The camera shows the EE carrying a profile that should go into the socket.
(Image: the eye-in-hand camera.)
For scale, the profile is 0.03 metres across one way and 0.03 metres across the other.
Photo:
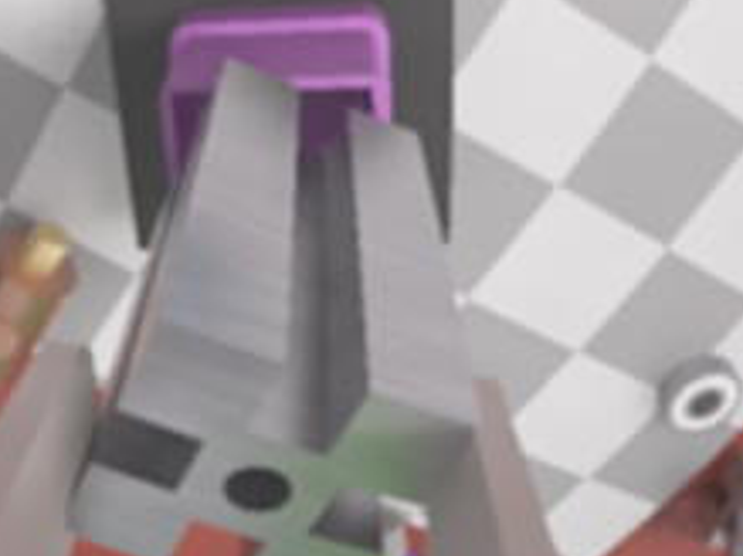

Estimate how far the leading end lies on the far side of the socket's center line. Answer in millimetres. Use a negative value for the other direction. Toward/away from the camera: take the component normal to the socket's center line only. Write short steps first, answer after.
Leading end at (283, 181), socket at (276, 179)
Gap along the axis ≈ 3.7 mm
Pushed straight in, it lands at (284, 169)
Its miss has a component of 10.6 px nearer to the camera
Scale that way ≈ 5.67 px/mm
Offset = 10.6 / 5.67 = 1.9 mm
So: -1.9

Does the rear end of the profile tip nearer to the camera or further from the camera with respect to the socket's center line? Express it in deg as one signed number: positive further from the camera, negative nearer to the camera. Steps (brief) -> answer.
If it were straight, the profile would be seen about 29° from end-on
It's seen about 27° from end-on
Its rear end leans 29 - 27 = 2° nearer to the camera, so its leading end points further from the camera
So: -2

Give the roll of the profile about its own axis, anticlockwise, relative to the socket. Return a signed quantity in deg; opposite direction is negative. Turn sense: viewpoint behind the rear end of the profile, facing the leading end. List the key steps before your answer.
Across its leading end, its midline runs from (190, 145) to (373, 215)
Matched to the socket, that would run from (184, 184) to (382, 177)
So it's rolled about 26° clockwise
So: -26

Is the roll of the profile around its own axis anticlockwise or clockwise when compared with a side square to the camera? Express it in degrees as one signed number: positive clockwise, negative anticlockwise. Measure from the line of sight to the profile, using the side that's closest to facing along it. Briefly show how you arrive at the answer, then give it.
Across its leading end, its midline runs from (190, 145) to (373, 215)
Square to the camera, that would run from (184, 174) to (382, 187)
So it's rolled about 19° clockwise
So: 19

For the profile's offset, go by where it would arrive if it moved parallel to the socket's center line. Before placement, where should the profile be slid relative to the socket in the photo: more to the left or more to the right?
It should be slid more to the left.

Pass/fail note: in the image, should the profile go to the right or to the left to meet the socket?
To the left

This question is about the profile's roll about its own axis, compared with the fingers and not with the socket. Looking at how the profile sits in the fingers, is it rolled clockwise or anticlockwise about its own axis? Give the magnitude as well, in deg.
Clockwise, 19 deg
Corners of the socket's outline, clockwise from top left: (170, 92), (373, 85), (375, 258), (188, 261)
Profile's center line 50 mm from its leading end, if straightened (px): (260, 410)
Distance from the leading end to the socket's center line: 2.1 mm
